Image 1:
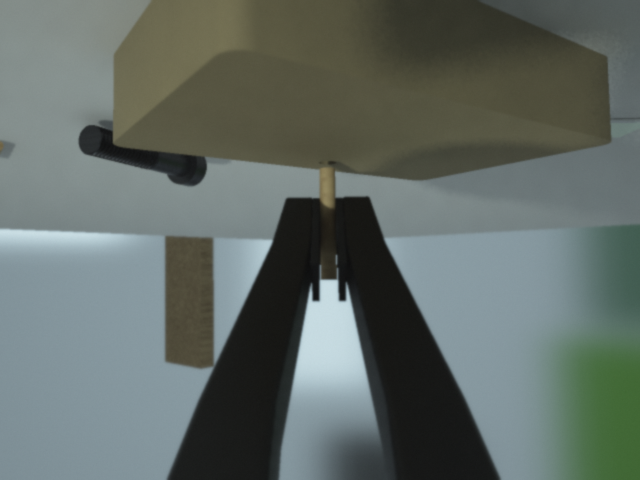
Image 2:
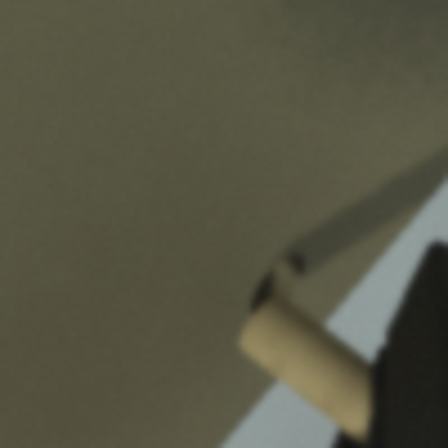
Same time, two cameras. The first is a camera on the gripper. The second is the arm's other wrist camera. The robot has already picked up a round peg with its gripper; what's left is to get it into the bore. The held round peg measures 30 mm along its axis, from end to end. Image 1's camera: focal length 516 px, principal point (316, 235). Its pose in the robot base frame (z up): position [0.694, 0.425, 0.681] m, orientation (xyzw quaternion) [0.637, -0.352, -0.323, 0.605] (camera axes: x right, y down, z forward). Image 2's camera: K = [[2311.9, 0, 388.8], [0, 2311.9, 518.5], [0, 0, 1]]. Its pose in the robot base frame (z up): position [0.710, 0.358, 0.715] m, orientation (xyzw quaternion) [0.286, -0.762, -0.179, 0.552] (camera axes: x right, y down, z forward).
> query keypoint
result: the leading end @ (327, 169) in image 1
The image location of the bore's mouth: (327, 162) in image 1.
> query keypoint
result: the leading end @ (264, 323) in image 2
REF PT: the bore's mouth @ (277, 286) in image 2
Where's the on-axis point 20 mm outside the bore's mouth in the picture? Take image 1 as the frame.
(328, 234)
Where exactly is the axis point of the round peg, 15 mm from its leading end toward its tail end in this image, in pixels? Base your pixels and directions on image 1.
(328, 224)
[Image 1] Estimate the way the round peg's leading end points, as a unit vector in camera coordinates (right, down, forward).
[-0.01, -1.00, 0.06]
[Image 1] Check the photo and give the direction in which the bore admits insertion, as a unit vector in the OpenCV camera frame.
[-0.01, -1.00, 0.06]
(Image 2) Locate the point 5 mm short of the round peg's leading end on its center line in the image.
(323, 369)
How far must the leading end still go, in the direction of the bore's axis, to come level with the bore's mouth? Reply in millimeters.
2.6 mm
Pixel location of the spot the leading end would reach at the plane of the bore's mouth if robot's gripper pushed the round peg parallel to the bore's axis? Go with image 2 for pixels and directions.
(233, 300)
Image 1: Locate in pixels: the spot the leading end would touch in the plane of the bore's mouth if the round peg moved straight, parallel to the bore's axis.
(327, 159)
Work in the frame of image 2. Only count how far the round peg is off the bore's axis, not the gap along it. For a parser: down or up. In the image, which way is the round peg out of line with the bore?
down
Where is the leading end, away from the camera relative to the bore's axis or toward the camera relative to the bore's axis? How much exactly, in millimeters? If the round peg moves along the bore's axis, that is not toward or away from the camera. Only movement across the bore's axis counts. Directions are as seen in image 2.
3.9 mm toward
